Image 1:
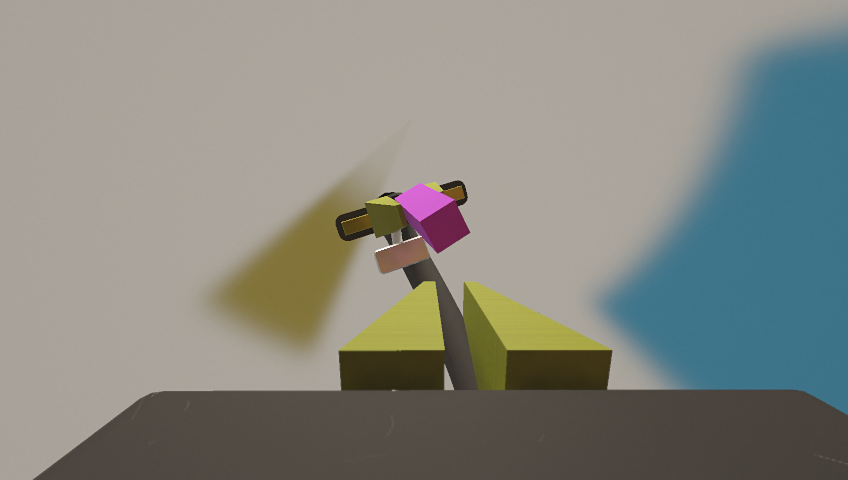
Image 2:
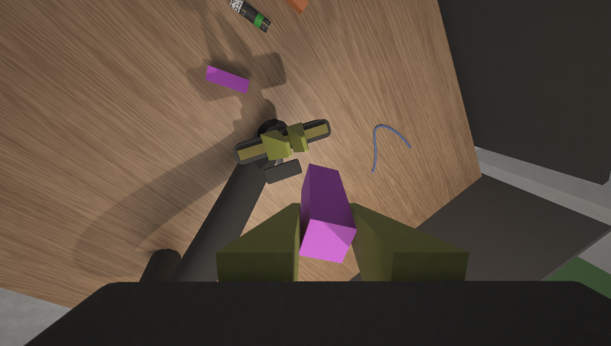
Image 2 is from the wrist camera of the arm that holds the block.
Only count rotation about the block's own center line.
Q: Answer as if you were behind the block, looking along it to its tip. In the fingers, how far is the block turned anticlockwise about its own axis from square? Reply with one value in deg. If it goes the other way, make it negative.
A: -15
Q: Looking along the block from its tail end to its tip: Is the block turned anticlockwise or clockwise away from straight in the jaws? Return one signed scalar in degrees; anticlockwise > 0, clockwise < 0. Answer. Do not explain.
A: -15
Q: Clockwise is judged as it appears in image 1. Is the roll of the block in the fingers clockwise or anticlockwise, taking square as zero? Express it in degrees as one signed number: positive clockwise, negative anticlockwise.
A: -15
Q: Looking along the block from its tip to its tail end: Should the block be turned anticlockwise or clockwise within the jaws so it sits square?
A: clockwise
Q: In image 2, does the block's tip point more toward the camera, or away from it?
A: away
